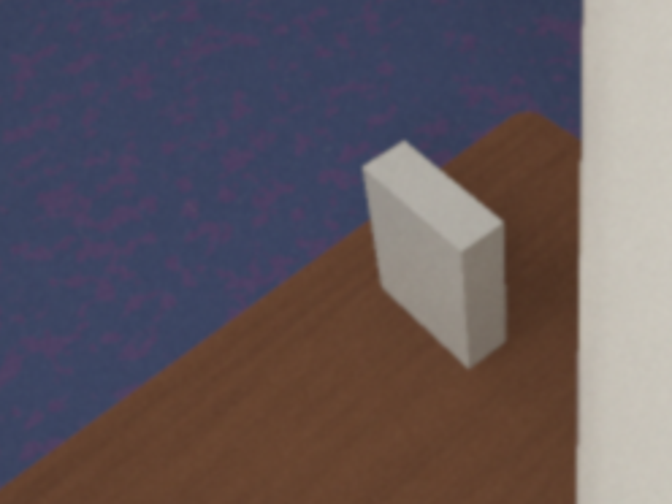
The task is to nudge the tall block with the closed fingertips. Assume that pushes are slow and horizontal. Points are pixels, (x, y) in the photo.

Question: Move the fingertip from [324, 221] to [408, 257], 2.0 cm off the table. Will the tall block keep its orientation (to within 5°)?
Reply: Yes.
